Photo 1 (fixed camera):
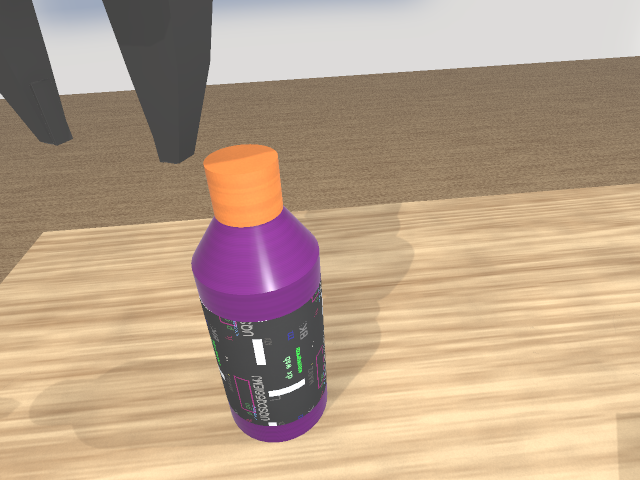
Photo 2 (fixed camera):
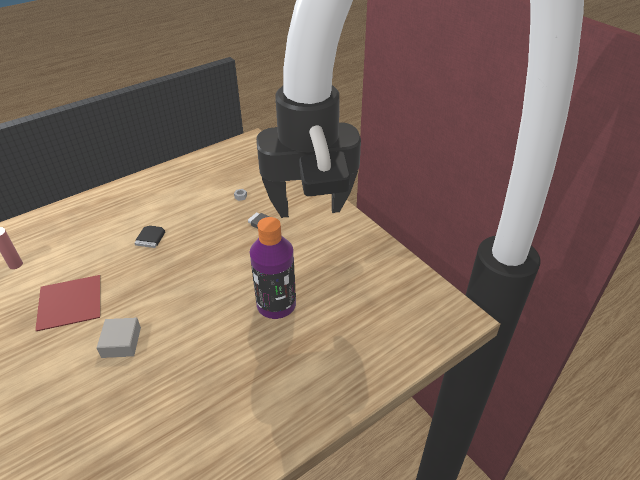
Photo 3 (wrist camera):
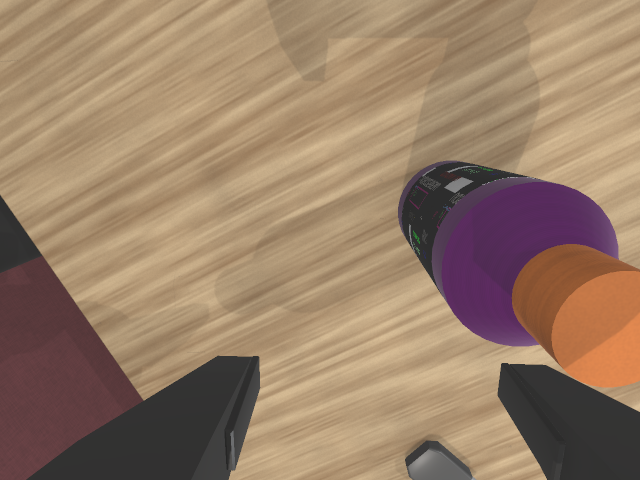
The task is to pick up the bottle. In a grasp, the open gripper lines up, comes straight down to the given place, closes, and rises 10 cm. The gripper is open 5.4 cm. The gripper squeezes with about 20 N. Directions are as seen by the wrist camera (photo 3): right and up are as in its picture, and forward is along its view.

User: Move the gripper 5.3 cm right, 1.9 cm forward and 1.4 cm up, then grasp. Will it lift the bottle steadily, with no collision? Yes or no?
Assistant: Yes

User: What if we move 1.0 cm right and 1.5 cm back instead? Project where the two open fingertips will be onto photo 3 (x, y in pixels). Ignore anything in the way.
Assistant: (298, 395) and (582, 404)

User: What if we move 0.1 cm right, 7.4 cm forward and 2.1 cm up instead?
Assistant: (287, 263) and (421, 266)

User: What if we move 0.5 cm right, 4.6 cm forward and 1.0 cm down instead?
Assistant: (294, 358) and (455, 362)
